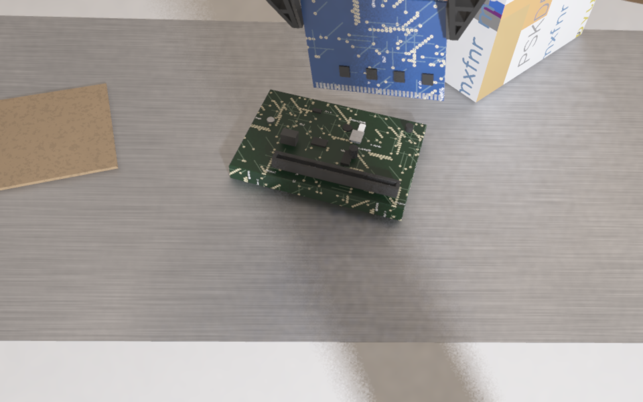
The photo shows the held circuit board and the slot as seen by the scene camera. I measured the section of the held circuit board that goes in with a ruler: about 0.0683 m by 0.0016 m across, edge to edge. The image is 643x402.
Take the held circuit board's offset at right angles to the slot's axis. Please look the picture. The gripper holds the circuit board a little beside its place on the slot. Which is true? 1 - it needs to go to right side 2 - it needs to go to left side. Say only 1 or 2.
2
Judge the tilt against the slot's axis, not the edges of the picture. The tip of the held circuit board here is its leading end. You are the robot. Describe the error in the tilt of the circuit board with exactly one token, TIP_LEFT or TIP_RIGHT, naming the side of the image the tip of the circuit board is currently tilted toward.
TIP_RIGHT
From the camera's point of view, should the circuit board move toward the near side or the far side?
Toward the near side.
